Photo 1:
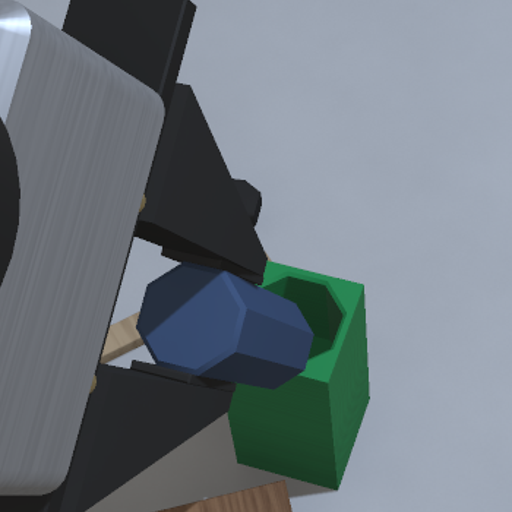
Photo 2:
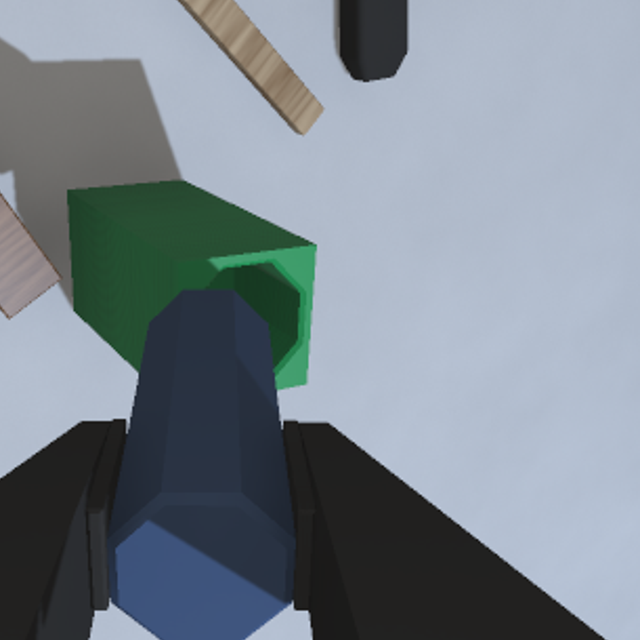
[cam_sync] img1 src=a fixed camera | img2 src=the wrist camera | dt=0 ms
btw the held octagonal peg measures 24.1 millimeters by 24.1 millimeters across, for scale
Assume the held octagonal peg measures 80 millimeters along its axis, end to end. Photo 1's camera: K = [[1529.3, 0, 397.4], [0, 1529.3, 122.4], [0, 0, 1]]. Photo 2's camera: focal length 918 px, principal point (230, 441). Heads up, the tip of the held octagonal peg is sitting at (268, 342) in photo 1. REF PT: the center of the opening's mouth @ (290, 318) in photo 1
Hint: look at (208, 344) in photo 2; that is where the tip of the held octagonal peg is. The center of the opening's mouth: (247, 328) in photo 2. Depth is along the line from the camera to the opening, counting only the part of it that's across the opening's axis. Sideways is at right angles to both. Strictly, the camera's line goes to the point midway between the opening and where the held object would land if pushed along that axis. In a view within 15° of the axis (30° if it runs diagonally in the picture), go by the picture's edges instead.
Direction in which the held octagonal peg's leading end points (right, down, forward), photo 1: [0.14, 0.21, 0.97]
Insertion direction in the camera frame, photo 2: [-0.47, -0.43, 0.77]
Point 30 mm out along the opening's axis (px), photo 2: (321, 379)
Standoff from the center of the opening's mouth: 7.7 mm
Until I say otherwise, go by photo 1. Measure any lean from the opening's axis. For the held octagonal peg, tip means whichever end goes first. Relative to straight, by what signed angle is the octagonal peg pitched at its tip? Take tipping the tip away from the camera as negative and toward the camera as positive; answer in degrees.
-25°
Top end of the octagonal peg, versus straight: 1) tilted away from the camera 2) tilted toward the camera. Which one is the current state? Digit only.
2
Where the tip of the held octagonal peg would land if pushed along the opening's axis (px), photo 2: (192, 331)
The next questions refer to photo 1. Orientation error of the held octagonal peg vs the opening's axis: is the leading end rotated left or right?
Right
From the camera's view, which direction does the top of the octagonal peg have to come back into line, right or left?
Right
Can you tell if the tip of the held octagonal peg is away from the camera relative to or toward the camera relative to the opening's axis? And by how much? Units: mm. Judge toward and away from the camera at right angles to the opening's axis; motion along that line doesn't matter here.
Toward, 11.4 mm
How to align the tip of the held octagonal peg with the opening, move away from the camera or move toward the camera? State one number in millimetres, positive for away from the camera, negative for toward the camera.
11.4
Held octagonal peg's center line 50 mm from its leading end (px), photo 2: (204, 464)
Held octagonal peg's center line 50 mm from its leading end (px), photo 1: (222, 328)
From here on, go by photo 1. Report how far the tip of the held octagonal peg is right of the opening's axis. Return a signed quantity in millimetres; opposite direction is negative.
-7.0
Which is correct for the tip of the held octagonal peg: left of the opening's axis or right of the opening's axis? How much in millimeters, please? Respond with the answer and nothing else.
Left, 7.0 mm
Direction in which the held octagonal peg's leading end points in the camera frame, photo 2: [-0.01, -0.47, 0.88]
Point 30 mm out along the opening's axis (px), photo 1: (283, 259)
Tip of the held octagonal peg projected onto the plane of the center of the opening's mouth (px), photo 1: (270, 356)
